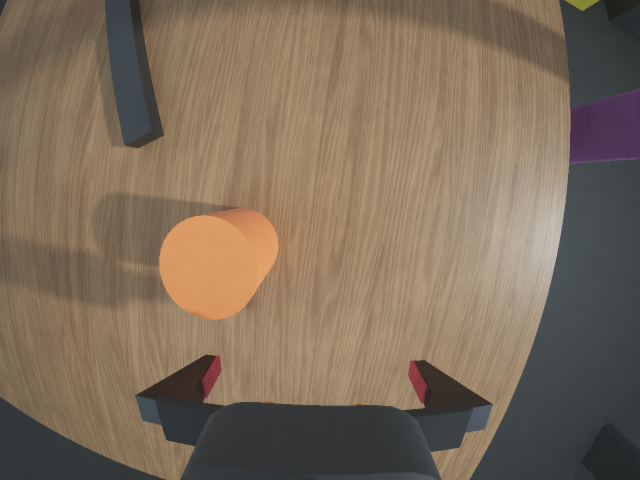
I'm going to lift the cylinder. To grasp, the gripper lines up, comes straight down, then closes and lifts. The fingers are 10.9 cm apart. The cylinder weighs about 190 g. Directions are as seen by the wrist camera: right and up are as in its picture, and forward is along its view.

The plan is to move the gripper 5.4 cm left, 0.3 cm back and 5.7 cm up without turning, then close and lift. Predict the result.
It's held firmly, and lifts cleanly.

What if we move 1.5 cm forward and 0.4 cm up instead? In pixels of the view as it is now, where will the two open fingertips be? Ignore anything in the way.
(227, 348) and (402, 353)

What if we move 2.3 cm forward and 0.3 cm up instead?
(231, 346) and (399, 350)
